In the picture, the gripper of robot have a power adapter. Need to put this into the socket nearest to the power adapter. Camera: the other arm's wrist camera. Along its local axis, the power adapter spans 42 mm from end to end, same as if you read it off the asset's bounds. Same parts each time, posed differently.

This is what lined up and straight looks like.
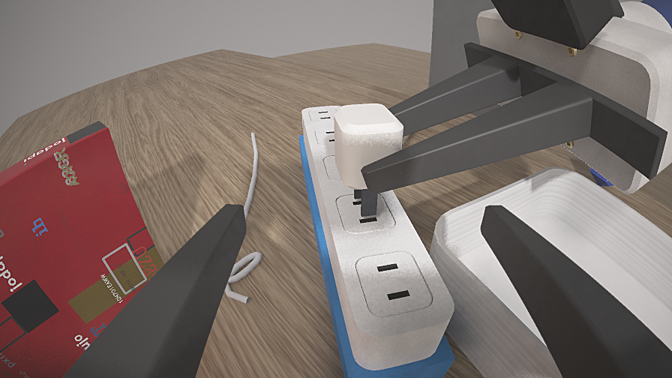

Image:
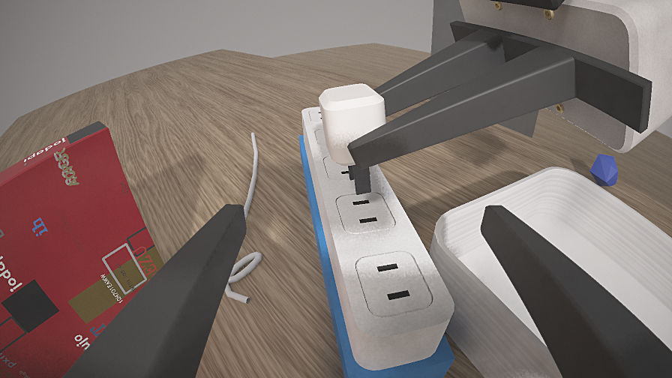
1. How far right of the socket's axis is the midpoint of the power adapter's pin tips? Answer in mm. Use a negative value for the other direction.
-2

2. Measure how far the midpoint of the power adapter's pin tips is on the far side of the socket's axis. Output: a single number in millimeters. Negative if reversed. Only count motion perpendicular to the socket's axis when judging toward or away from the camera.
7

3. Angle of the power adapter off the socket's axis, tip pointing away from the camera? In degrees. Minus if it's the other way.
-1

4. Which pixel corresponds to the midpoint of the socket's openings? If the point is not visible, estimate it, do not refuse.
(364, 211)

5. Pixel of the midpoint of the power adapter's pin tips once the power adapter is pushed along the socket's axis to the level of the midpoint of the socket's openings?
(359, 201)

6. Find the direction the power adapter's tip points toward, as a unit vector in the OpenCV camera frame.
[0.13, 0.84, 0.53]

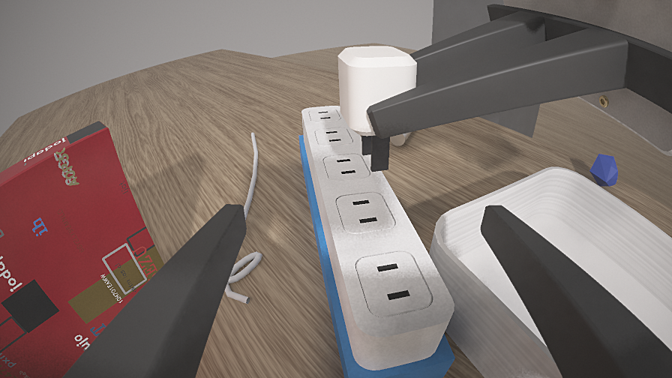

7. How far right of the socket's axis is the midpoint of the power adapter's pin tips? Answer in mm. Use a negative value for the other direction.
3

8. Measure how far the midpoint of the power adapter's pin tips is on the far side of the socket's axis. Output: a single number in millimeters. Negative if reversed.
-3

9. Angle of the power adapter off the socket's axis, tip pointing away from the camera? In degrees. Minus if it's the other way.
1

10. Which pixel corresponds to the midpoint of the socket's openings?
(364, 211)

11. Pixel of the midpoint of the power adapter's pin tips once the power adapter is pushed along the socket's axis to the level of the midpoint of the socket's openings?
(371, 215)

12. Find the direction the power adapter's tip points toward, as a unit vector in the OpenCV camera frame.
[0.04, 0.82, 0.57]

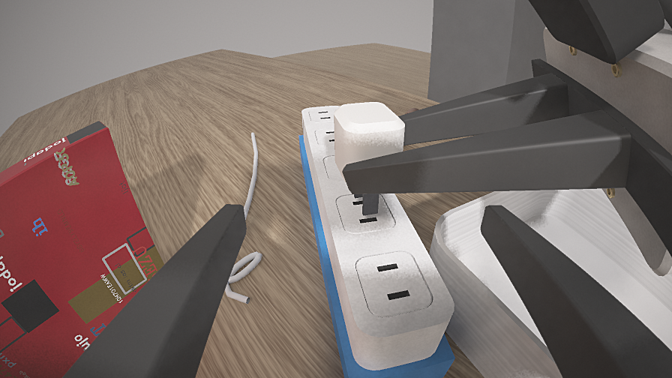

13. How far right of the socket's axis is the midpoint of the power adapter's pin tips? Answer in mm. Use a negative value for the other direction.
0

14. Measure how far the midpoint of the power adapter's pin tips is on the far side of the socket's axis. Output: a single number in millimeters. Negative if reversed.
0

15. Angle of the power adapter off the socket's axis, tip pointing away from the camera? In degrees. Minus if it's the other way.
0

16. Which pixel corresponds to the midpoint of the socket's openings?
(364, 211)

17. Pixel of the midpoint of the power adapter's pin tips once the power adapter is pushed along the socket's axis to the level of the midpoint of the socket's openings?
(365, 211)

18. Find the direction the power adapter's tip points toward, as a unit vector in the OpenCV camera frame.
[0.02, 0.83, 0.56]

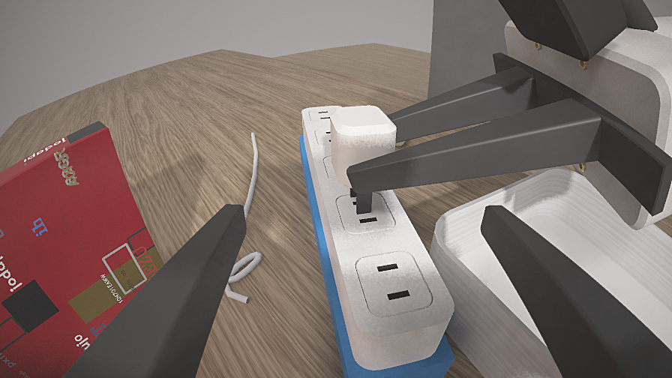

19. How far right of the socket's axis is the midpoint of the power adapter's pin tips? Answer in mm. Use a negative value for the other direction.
-2

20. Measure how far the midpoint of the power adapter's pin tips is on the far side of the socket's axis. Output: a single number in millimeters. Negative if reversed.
5

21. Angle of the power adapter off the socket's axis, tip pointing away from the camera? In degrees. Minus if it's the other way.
0

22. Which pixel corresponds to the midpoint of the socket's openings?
(364, 211)

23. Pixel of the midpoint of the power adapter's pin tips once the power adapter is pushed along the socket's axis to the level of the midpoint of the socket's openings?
(360, 204)

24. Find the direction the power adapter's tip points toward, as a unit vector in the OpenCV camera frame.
[0.02, 0.83, 0.56]

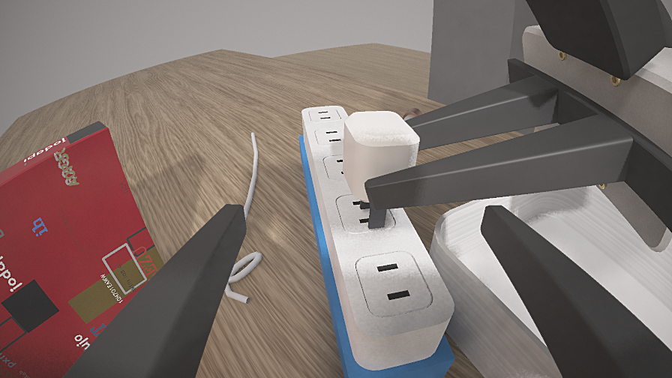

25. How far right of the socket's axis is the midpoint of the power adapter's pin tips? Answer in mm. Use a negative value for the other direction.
3

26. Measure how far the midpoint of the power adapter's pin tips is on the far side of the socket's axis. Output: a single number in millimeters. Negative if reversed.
-7

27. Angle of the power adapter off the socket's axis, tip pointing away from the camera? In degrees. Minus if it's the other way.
0

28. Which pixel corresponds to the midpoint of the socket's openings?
(364, 211)

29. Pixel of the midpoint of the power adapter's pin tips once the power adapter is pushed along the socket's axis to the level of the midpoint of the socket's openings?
(371, 222)

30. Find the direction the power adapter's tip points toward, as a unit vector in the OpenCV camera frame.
[-0.02, 0.82, 0.57]

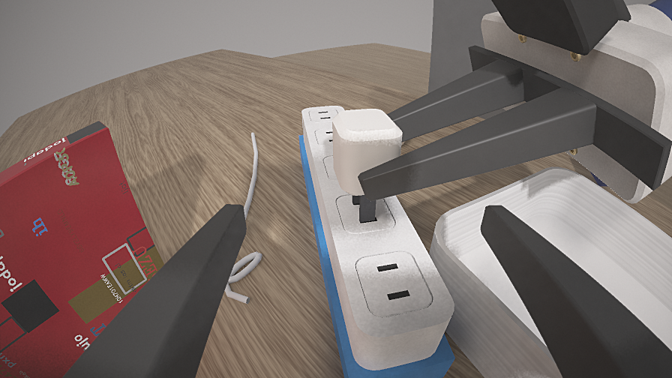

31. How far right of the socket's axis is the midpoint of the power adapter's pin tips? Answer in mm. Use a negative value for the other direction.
-1

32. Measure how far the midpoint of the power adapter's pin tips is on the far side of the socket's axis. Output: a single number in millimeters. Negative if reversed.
-2

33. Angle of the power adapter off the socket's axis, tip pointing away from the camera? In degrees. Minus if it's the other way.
0

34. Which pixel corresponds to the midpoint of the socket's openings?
(364, 211)

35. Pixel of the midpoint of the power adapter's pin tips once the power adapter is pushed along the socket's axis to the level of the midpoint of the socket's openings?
(362, 213)

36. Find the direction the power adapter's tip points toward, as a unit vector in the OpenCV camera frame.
[0.02, 0.83, 0.56]

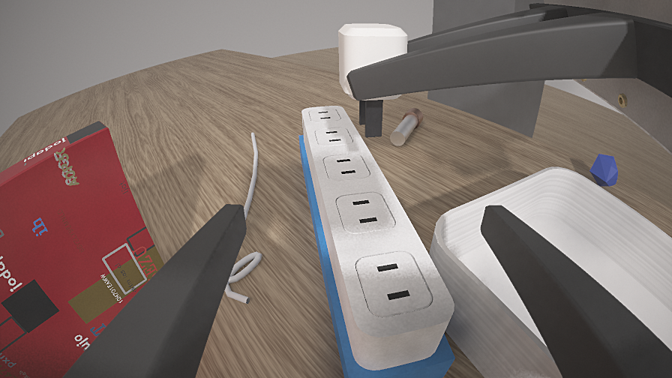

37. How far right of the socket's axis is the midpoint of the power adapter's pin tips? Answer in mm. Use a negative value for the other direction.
1

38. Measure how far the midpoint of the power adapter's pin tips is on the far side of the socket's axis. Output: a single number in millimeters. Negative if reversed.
10

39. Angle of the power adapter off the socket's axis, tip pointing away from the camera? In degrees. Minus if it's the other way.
0

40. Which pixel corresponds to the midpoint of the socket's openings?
(364, 211)

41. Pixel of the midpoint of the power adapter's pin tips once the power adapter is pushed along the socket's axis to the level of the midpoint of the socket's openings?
(367, 198)

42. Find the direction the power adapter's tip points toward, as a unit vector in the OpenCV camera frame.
[0.02, 0.83, 0.56]
